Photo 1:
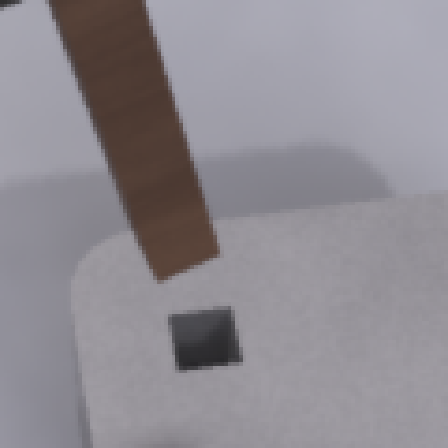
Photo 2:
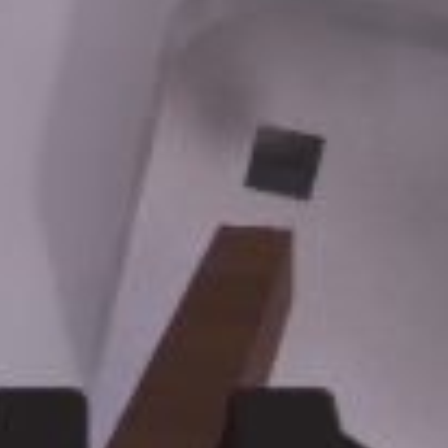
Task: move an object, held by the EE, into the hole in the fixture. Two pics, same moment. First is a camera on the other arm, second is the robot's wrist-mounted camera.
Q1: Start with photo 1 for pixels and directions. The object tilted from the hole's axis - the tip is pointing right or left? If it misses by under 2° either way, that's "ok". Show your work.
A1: Tip at (176, 242)
30 mm back along its center line: (119, 74)
If it were straight, that would be at (180, 62)
The difference has a component of 60.6 px left
At about 11.14 px/mm, that's 60.6 / 11.14 = 5.4 mm
Its rear end leans asin(5.4 / 30) = 10° that way, so its tip points right
Answer: Right
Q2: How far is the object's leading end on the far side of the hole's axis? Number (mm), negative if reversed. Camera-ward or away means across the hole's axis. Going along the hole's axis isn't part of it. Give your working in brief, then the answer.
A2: Photo 1: tip at (176, 242), hole at (204, 338)
Photo 2: tip at (256, 262), hole at (284, 162)
Let g be the gap along the axis, d the offset away from photo 1's camera, and s the offset to the right in photo 1
s ≈ -3.5 mm
In photo 1 it looks 9.7 mm out along the axis: 0.5 g + 0.87 d + 0.01 s = 9.7
In photo 2 it looks 8.3 mm out along the axis: 0.29 g - 0.72 d + 0.63 s = 8.3
Solving: g = 26.4 mm, d = -4.0 mm
Answer: -4.0
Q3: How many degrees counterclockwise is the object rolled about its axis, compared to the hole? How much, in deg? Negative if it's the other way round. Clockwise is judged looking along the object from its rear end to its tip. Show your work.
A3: Across its tip, its midline runs from (144, 256) to (207, 228)
Matched to the hole, that would run from (142, 250) to (210, 234)
So it's rolled about 13° counterclockwise
Answer: 13
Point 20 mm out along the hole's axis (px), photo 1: (209, 245)
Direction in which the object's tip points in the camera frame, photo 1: [0.16, 0.46, 0.87]
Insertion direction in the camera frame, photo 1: [-0.02, 0.50, 0.87]
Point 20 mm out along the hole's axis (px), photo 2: (301, 218)
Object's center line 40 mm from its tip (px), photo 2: (191, 425)
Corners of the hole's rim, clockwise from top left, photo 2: (259, 122), (325, 137), (309, 202), (243, 187)
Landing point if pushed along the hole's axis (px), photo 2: (240, 182)
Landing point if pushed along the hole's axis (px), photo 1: (173, 368)
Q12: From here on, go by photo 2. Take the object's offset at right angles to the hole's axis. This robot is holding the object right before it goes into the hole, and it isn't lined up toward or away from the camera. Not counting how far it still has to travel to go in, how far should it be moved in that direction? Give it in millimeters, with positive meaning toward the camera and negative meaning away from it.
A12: +1.0 mm
